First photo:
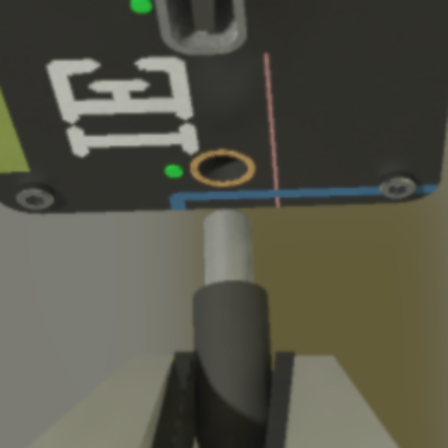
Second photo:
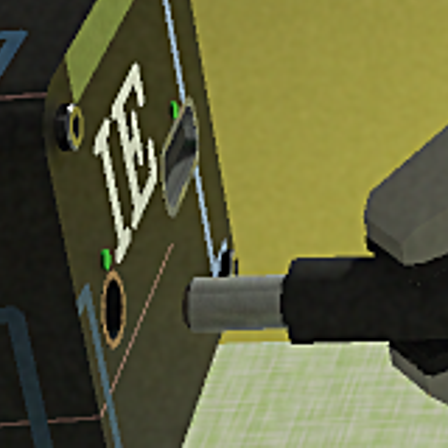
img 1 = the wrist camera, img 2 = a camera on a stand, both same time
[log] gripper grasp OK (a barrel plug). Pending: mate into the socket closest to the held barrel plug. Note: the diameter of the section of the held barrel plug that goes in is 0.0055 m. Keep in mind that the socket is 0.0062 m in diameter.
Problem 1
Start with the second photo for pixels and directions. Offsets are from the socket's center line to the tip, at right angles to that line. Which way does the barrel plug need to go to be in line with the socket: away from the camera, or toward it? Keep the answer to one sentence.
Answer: It needs to go toward the camera.
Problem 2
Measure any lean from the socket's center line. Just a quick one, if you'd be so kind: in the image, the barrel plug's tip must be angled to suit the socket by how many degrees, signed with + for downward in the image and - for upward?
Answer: +2°
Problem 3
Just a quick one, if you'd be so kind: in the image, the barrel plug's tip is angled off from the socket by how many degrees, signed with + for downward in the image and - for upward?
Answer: -2°
